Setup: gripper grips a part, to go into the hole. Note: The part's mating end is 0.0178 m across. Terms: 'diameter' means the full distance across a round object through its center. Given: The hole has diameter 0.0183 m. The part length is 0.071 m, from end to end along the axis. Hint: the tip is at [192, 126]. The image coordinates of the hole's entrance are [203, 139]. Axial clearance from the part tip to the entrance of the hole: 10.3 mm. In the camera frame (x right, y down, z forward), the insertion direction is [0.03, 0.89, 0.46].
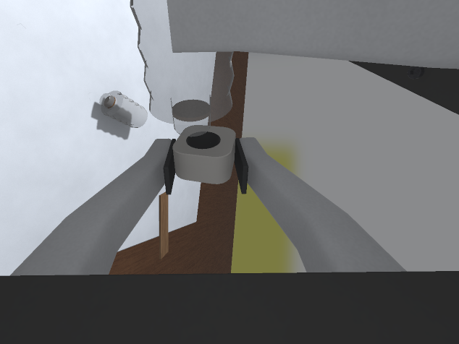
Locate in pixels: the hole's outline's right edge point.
[220, 138]
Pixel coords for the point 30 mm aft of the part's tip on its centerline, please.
[188, 65]
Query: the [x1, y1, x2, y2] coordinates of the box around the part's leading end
[175, 117, 209, 136]
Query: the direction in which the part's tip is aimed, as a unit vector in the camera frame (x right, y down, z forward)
[0.02, 0.84, 0.55]
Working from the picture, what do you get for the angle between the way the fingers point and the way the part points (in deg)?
90°
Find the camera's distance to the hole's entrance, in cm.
11.3 cm
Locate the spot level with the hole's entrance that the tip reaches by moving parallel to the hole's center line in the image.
[193, 144]
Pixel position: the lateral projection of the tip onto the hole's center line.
[202, 122]
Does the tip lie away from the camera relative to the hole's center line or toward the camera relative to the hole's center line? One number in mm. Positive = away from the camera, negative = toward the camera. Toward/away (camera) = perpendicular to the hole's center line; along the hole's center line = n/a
-4.6
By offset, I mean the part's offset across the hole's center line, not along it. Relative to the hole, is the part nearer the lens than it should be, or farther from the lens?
Nearer
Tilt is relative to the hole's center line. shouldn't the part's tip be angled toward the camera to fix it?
yes
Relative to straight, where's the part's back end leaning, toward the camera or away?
It's leaning toward the camera.
